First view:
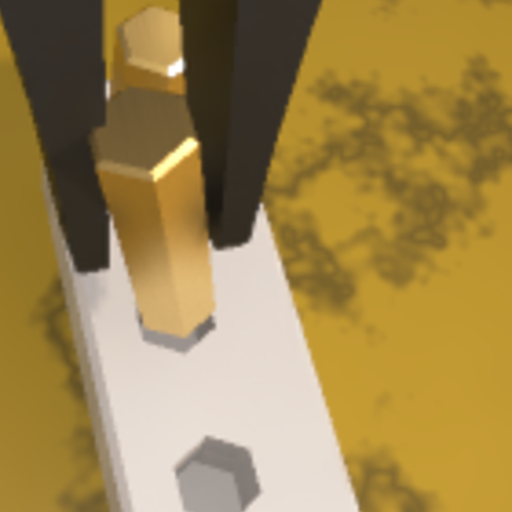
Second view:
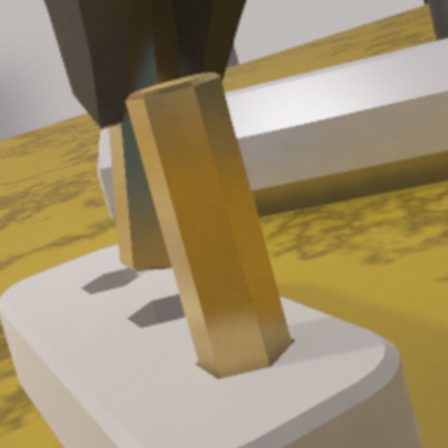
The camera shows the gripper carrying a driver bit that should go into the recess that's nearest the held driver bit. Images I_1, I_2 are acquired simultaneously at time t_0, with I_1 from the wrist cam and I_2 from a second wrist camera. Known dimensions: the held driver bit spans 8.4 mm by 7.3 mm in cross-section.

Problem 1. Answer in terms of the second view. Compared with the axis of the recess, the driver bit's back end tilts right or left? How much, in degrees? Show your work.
Lower end at [158, 263]
20 mm back along its center line: [142, 81]
If it were straight, that would be at [108, 87]
The difference has a component of 34.2 px right
At about 9.28 px/mm, that's 34.2 / 9.28 = 3.7 mm
Its back end leans asin(3.7 / 20) = 11° that way, so its lower end points left
So: 11° right

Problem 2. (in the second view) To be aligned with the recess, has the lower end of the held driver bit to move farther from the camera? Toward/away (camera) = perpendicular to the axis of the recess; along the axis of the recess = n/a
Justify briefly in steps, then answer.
The second view: lower end at [158, 263], recess at [166, 308]
The first view: lower end at [175, 301], recess at [174, 314]
Let g be the gap along the axis, d the offset away from the second view's camera, and s the offset to the right in the second view
s ≈ 0.4 mm
In the second view it looks 4.8 mm out along the axis: 0.95 g + 0.32 d = 4.8
In the first view it looks 1.3 mm out along the axis: 0.4 g - 0.9 d - 0.18 s = 1.3
Solving: g = 4.8 mm, d = 0.6 mm
So: no

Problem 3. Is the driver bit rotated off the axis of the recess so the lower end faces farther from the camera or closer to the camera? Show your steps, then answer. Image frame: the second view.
If it were straight, the driver bit would be seen about 74° from end-on
It's seen about 78° from end-on
Its back end leans 78 - 74 = 4° farther from the camera, so its lower end points closer to the camera
So: closer
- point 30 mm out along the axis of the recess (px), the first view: [219, 169]
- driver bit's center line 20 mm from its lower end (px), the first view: [158, 216]
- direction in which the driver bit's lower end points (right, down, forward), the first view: [0.01, 0.44, 0.90]
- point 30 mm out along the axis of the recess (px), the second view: [92, 41]
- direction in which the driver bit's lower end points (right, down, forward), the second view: [0.09, 1.00, -0.03]
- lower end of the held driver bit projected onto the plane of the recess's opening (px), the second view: [169, 305]
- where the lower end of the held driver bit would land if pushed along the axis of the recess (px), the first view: [170, 319]

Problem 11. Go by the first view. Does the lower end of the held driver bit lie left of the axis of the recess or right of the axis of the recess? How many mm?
0.3 mm left

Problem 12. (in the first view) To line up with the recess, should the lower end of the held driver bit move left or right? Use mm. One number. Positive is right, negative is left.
0.3
